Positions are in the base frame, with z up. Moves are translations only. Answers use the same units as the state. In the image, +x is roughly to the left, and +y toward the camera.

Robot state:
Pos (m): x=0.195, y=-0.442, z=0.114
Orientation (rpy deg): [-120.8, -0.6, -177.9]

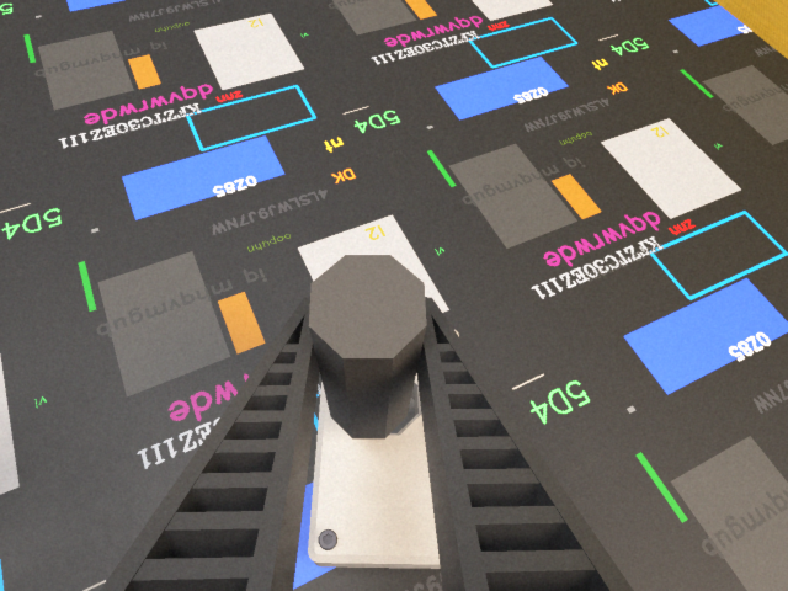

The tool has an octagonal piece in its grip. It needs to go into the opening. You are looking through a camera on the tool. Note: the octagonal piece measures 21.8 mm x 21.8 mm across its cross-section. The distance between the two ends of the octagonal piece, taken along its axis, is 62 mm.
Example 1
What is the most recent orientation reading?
[-120.8, -0.6, -177.9]
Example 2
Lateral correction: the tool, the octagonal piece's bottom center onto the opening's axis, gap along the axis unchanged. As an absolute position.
x=0.190, y=-0.448, z=0.114
